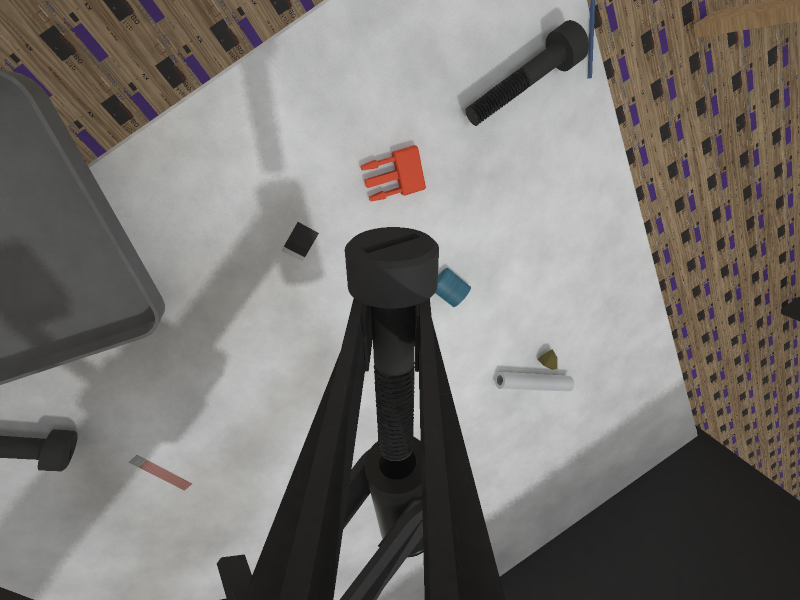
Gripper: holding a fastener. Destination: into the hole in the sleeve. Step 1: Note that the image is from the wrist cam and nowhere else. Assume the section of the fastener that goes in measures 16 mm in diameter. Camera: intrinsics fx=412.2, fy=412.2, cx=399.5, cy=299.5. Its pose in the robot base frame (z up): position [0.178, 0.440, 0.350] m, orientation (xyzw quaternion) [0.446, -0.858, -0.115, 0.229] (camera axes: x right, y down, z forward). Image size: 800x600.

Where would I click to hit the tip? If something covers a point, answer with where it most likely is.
[395, 447]
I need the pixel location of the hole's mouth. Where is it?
[397, 462]
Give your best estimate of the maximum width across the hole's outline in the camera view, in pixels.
37 px
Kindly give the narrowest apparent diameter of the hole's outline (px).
33 px
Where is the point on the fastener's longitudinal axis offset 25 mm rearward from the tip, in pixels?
[395, 406]
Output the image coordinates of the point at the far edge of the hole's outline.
[394, 446]
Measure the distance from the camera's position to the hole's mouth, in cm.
20.5 cm
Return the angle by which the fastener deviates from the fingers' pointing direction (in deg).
90.0°
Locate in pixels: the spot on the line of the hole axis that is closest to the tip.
[395, 447]
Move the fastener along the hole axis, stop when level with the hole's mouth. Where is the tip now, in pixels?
[398, 461]
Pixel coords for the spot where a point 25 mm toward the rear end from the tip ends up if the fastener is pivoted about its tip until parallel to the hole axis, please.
[390, 410]
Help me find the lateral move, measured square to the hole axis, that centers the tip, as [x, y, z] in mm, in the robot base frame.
[0.2, 0.4, 0.0]
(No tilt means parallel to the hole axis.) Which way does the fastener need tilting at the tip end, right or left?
Right
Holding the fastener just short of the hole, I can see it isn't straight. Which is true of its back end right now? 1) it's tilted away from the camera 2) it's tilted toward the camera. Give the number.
1
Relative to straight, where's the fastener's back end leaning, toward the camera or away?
It's leaning away from the camera.
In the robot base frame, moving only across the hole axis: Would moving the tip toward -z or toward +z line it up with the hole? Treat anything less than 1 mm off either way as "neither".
neither
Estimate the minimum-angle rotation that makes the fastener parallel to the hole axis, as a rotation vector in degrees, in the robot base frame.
[-2, -2, 6]
